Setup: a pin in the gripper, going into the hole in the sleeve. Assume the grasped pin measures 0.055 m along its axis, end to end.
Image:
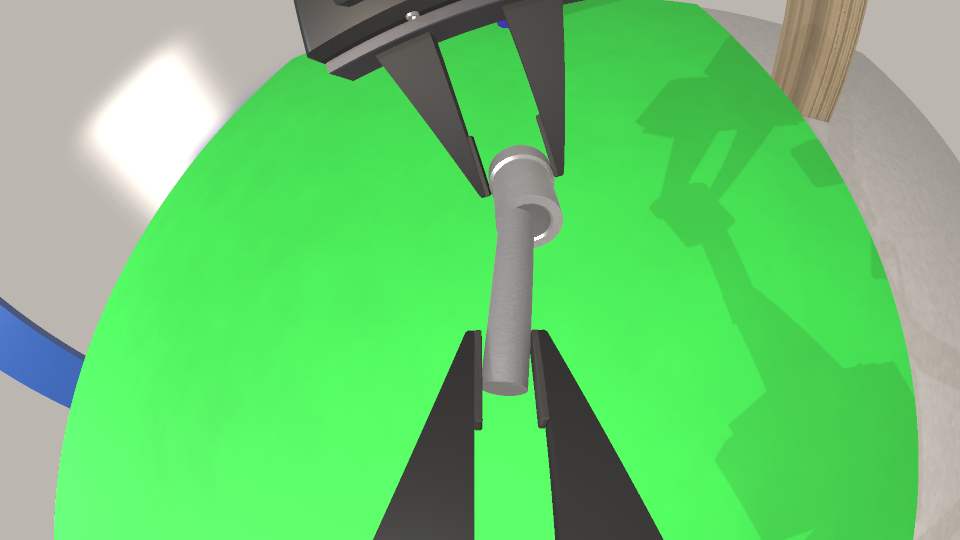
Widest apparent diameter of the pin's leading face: 35 px
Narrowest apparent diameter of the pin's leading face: 25 px
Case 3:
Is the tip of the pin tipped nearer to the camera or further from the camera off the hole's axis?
Nearer
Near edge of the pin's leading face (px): (514, 208)
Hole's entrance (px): (529, 223)
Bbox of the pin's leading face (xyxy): [499, 208, 534, 232]
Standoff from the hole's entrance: 1.2 mm
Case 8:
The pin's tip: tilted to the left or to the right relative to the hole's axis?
Right
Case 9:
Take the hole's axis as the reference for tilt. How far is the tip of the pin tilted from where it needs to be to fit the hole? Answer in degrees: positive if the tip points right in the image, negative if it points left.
+8°
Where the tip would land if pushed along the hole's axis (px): (516, 218)
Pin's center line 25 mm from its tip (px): (512, 284)
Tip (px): (516, 220)
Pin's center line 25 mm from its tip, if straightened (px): (524, 277)
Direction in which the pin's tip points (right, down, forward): [0.11, -0.80, 0.59]
